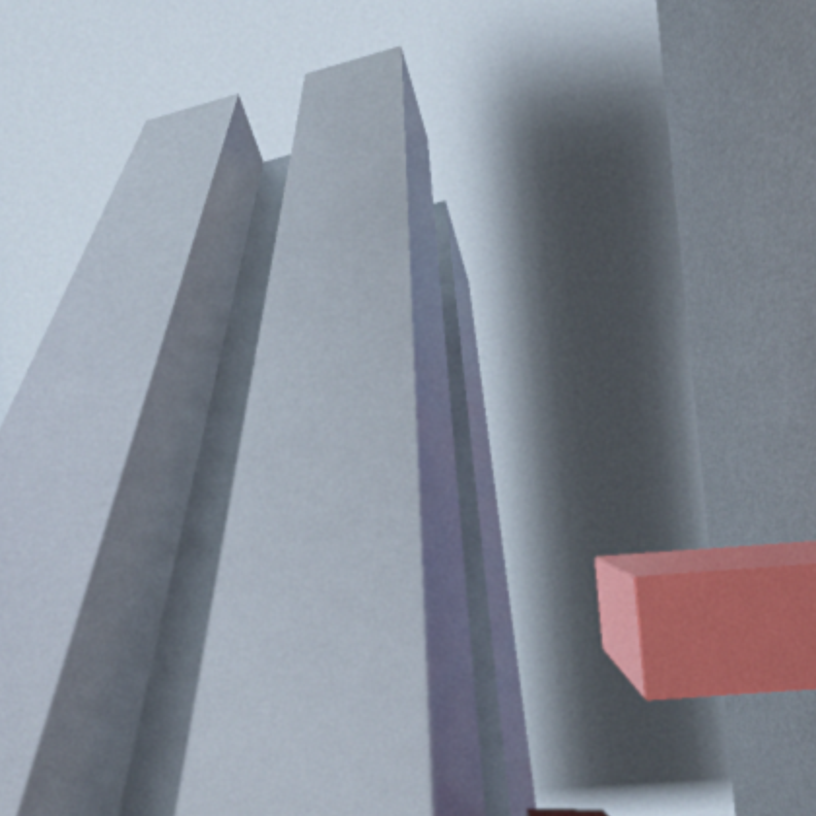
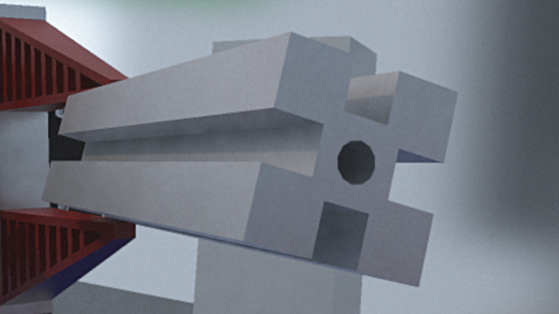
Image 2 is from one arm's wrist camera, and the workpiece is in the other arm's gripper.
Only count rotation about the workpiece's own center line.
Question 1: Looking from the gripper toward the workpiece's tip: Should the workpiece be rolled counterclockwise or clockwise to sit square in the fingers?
clockwise
